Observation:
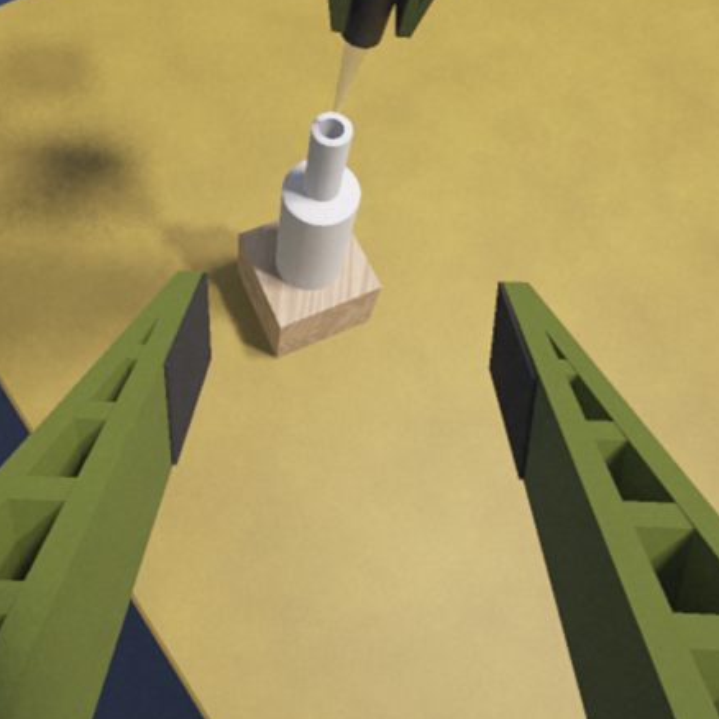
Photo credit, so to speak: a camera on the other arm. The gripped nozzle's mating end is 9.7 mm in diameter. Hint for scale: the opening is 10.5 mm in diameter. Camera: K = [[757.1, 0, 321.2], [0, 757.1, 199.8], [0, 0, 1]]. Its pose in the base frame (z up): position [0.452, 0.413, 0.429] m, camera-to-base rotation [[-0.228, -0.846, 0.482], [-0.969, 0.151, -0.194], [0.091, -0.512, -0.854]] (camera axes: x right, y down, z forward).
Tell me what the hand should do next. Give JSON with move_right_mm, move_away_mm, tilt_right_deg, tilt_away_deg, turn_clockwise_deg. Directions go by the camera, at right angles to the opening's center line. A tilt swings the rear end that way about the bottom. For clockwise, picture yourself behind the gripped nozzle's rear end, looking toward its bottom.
{"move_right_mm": -0.1, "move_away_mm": -0.1, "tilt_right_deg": -5, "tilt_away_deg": -1, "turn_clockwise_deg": 0}

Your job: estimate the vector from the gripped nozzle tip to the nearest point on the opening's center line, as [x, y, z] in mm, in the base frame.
[-0.1, 0.2, 0.0]

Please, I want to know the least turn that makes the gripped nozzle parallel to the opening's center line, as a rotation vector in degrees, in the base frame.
[-5, 1, 0]
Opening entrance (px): (331, 128)
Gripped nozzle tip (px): (335, 110)
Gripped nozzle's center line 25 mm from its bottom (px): (349, 67)
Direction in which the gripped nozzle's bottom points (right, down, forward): [-0.18, 0.51, 0.84]
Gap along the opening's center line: 11.7 mm
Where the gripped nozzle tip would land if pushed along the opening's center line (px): (332, 128)
